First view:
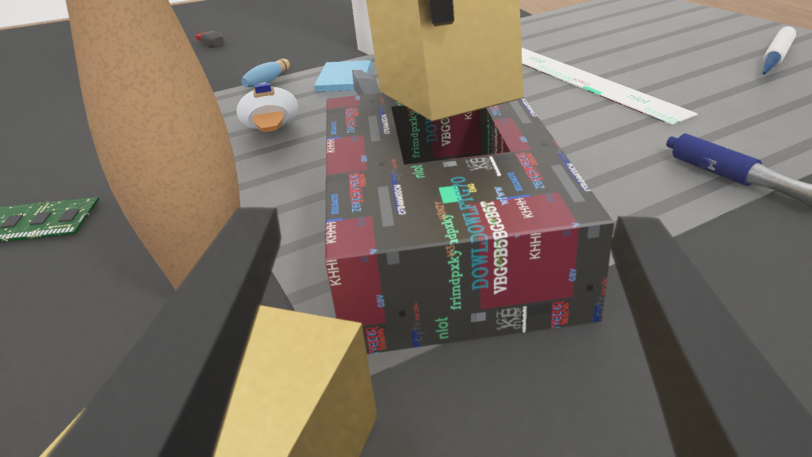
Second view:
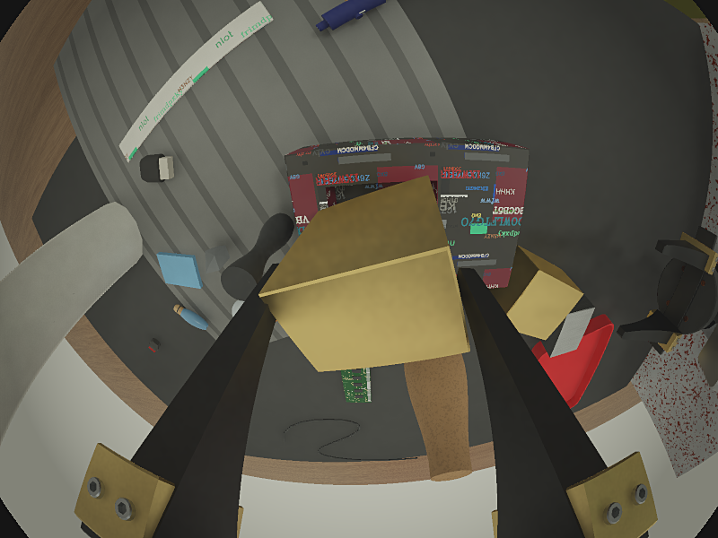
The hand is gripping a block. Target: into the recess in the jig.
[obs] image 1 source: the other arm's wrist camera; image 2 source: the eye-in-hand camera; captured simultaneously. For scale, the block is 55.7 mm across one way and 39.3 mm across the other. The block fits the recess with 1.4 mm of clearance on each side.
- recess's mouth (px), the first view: (445, 127)
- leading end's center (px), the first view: (447, 95)
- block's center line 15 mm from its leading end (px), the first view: (443, 59)
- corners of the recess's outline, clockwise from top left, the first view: (391, 106), (479, 96), (510, 151), (403, 164)
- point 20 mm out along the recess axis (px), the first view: (443, 82)
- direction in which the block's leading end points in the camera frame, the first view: [0.12, 0.88, 0.45]
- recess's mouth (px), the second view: (383, 220)
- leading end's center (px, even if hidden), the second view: (384, 228)
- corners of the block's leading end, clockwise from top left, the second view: (320, 211), (427, 176), (447, 246), (350, 271)
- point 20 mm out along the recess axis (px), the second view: (385, 235)
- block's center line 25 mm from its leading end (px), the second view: (380, 254)
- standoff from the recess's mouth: 14.2 mm
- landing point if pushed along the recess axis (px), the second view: (383, 218)
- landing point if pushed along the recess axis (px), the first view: (448, 126)
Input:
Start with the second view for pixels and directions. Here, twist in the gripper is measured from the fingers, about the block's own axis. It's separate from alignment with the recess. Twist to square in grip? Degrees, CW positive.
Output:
+23°
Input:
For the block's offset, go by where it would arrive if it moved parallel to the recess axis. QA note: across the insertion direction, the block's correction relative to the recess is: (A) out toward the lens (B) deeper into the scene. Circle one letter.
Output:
B
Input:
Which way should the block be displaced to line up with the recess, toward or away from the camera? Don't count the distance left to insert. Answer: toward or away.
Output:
away
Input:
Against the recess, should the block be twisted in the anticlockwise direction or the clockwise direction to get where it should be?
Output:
clockwise
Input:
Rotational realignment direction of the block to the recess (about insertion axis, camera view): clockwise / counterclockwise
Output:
clockwise
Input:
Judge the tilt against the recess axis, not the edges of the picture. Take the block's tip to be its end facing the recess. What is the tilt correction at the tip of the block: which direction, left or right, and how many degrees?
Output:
Left, 7°
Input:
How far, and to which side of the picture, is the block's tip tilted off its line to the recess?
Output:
7° to the right
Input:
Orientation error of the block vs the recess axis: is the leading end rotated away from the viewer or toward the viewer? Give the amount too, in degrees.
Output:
2° toward
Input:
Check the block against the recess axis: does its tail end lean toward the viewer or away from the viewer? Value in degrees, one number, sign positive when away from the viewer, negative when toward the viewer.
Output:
2
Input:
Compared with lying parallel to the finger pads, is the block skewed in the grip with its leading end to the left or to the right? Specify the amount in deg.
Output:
7° right
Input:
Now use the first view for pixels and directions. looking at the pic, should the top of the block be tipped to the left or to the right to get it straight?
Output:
right
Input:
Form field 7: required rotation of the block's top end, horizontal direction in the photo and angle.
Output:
Right, 3°
